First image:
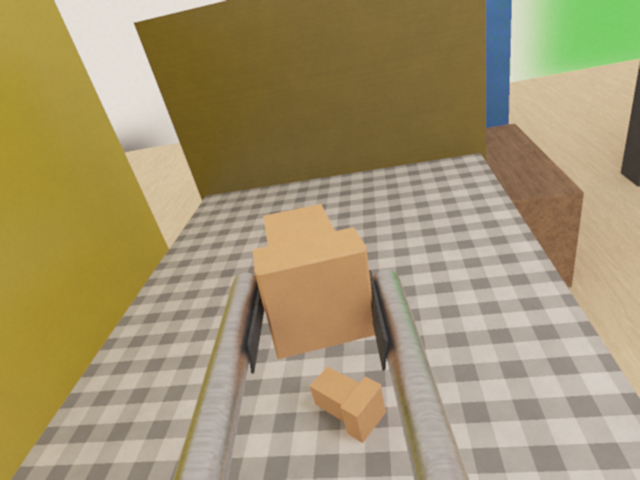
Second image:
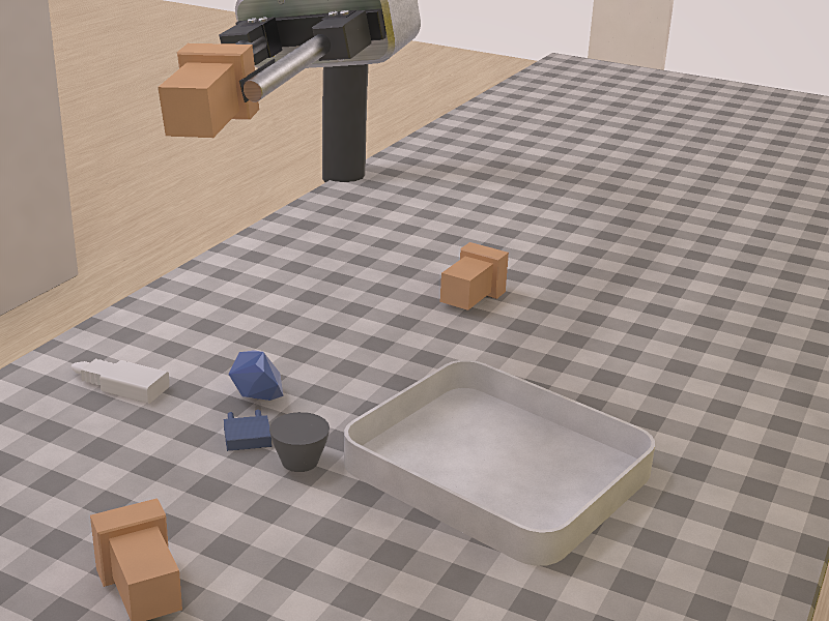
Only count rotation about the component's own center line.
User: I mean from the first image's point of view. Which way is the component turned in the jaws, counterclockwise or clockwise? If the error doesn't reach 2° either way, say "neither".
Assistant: counterclockwise
